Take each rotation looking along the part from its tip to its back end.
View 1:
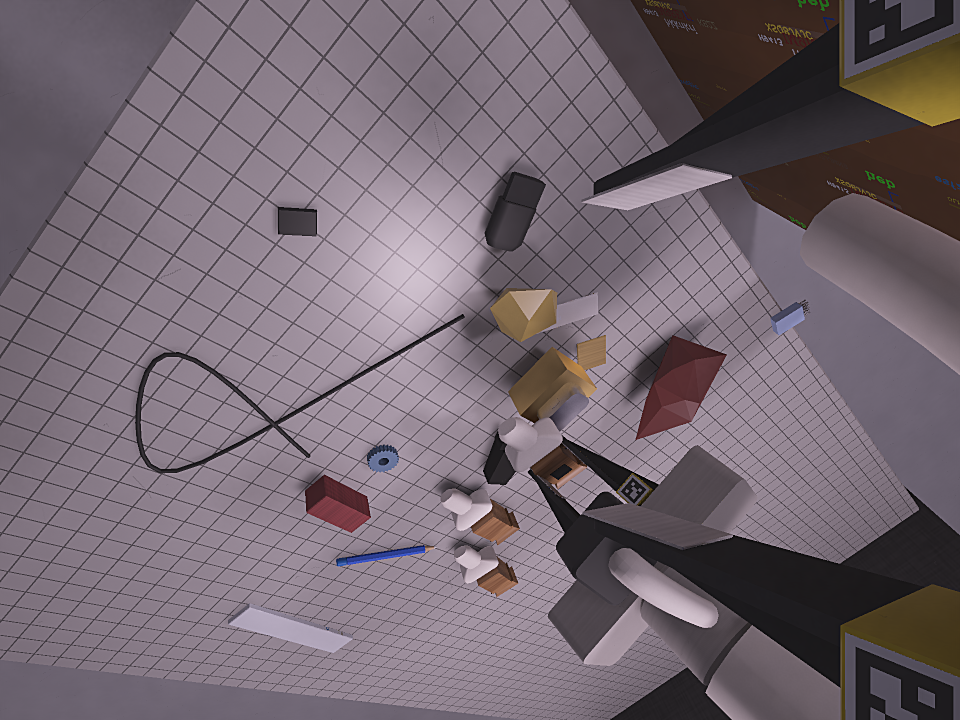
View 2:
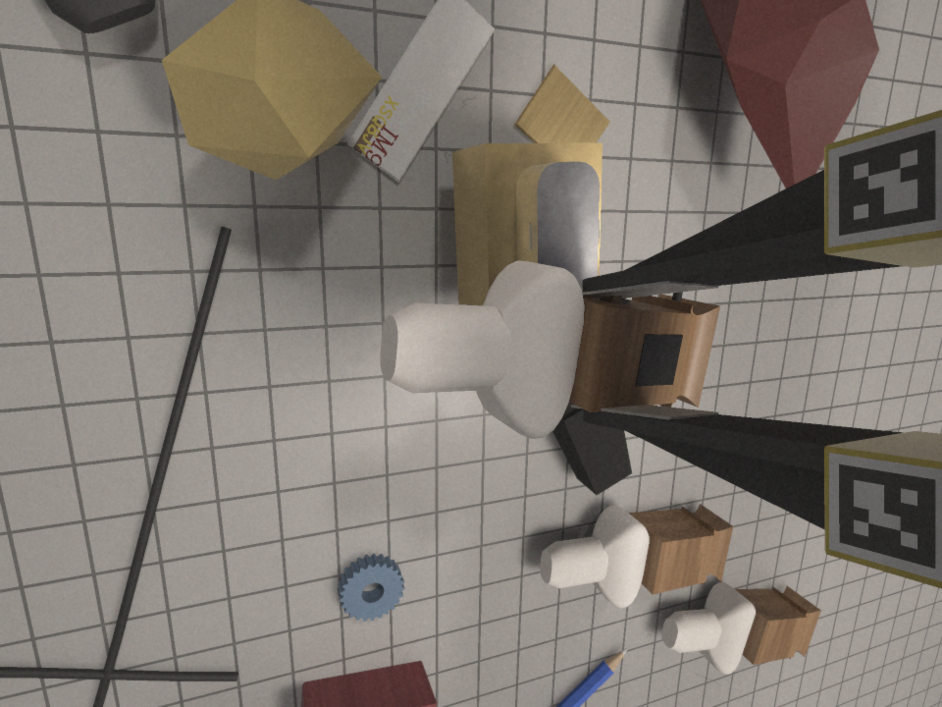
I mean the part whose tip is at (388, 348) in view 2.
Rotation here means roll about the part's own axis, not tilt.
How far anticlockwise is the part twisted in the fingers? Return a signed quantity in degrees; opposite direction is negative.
-14
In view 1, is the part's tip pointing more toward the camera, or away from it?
toward
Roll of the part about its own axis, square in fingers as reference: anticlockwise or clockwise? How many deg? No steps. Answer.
14° clockwise
